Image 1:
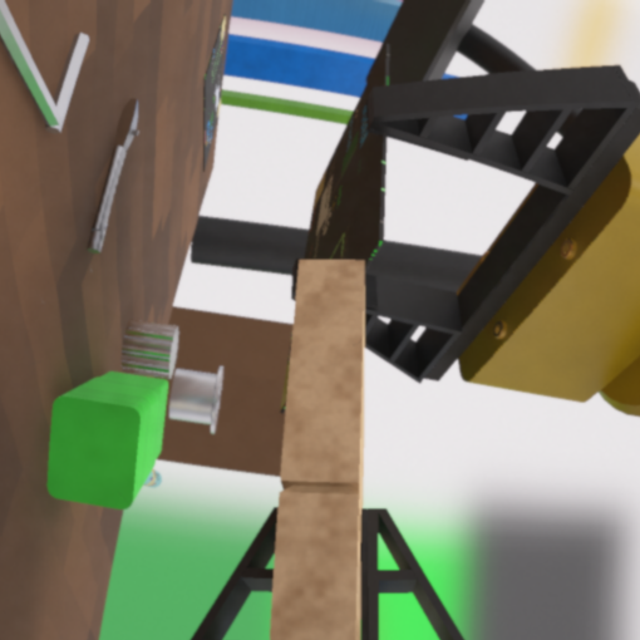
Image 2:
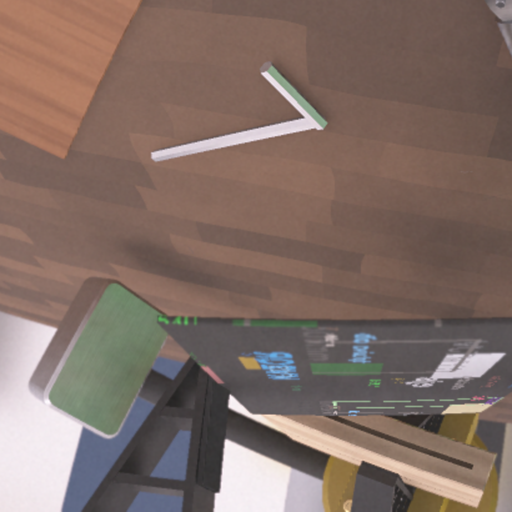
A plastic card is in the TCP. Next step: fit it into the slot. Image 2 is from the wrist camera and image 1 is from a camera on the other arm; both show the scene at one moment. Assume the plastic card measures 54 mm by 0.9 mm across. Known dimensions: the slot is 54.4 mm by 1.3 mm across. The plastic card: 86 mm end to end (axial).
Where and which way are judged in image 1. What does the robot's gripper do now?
Swing the plastic card's back end 10° nearer to the camera, pivoting on its tip. Roll it 23° clockwise, as seen from its back end. Shift the plastic card 3.0 mm to the right. Then guide it straight in.
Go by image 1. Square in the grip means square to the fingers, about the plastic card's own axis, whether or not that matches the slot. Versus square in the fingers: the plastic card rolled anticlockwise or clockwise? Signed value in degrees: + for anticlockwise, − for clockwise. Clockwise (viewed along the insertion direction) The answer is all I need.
2
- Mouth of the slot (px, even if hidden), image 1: [338, 363]
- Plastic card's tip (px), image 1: [324, 339]
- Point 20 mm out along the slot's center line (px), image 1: [342, 279]
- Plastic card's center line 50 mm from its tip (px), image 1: [341, 191]
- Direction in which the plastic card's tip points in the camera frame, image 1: [-0.04, 0.73, -0.68]
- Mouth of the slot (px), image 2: [365, 429]
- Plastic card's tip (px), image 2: [366, 413]
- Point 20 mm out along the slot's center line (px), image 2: [353, 412]
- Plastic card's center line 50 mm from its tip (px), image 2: [377, 377]
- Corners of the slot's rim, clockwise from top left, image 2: [270, 389], [469, 463], [468, 468], [268, 393]
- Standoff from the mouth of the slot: 5.1 mm
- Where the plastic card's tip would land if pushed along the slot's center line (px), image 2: [369, 418]
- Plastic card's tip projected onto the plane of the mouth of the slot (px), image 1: [323, 362]
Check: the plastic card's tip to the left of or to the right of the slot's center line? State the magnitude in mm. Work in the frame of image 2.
Right, 0.9 mm
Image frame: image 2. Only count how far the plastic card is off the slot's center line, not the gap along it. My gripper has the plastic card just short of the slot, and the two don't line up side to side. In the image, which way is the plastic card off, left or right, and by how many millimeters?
Right, 0.9 mm
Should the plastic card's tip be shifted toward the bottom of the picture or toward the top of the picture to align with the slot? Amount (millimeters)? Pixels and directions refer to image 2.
Down, 2.8 mm
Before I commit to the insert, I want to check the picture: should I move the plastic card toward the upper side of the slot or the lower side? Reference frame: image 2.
Move it toward the lower side in the picture.
